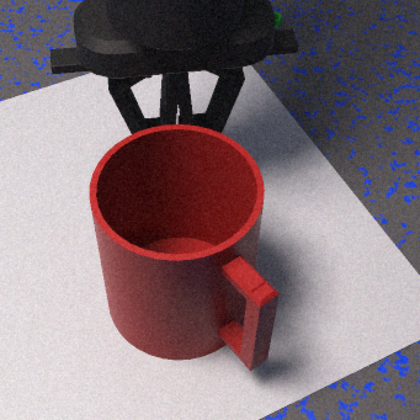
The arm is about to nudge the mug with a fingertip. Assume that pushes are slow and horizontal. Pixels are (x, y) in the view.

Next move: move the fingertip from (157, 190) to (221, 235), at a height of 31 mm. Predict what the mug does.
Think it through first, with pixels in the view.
In the view, it goes mostly right.
The center of mass is at (185, 261). Projected to the push's height, it's at (185, 273).
The push's line passes above the center of mass.
Pushing right, above the center of mass, turns it clockwise.
Answer: It slides, and turns clockwise by about 25° (seen from above).
